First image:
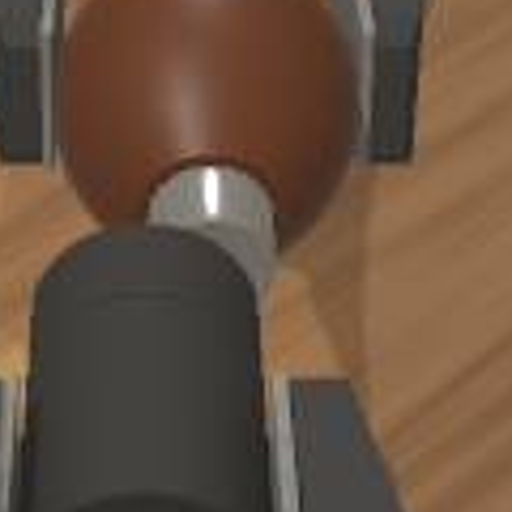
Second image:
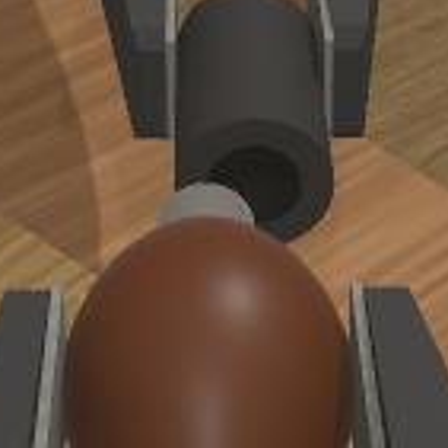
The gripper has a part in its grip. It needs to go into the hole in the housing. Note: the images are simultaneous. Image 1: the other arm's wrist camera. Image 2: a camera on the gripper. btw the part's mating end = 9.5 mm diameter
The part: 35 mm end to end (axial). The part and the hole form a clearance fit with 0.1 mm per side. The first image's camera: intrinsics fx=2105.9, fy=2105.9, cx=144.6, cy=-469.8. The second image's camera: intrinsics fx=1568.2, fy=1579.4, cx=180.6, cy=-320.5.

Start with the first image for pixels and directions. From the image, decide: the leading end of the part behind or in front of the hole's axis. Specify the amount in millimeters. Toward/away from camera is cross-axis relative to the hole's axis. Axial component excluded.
0.3 mm behind
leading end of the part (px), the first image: (212, 272)
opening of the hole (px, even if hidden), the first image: (145, 316)
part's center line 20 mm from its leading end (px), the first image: (205, 105)
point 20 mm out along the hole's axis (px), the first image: (145, 140)
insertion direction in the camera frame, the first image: [0.00, 0.36, -0.93]
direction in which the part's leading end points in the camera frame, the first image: [0.00, 0.36, -0.93]
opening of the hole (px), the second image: (254, 185)
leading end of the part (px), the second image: (205, 220)
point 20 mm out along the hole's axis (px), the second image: (262, 334)
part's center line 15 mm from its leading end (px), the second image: (207, 336)
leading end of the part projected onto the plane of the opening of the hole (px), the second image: (205, 187)
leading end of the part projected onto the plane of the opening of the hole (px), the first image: (215, 318)
